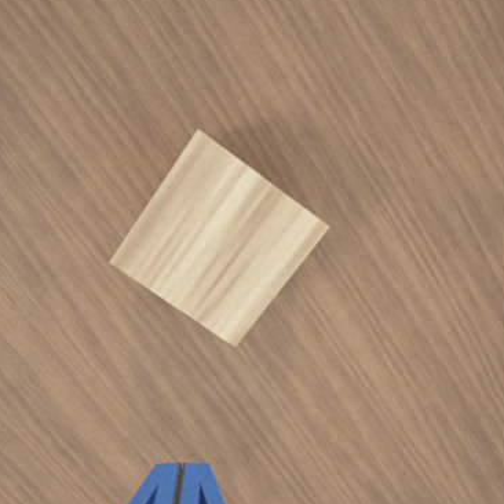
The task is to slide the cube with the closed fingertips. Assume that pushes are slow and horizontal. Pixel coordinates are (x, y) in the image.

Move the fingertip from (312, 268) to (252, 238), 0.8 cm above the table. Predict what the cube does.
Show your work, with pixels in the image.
In the image, it goes mostly left.
The center of mass is at (218, 232). Projected to the push's height, it's at (219, 225).
The push's line passes through the center of mass.
Pushing left, through the center of mass, slides it with almost no turn.
Answer: It slides along with almost no turn.
